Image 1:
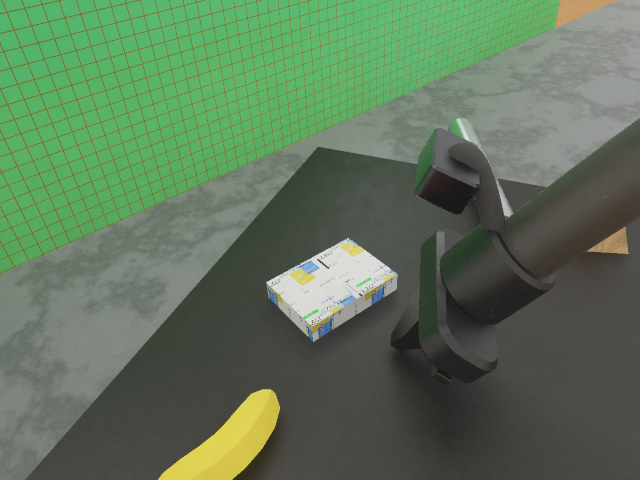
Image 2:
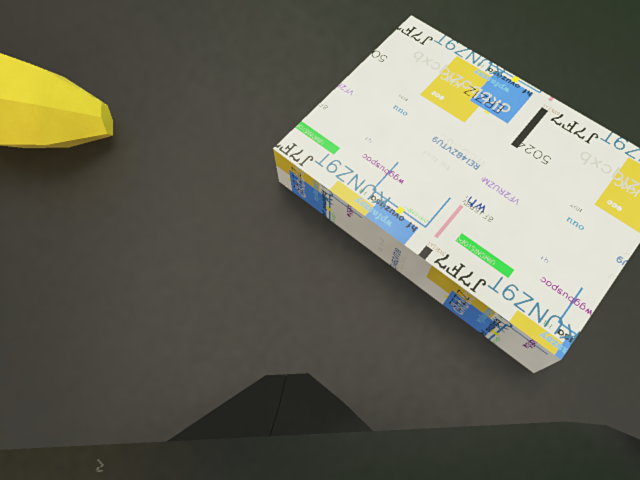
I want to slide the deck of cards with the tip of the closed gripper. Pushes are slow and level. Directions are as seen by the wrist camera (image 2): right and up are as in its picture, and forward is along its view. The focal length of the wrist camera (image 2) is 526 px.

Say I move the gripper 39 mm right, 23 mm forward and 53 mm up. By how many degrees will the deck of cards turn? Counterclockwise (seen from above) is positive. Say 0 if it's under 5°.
-11

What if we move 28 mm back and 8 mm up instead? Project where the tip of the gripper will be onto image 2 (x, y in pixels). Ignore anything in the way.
[279, 390]

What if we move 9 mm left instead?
[253, 389]
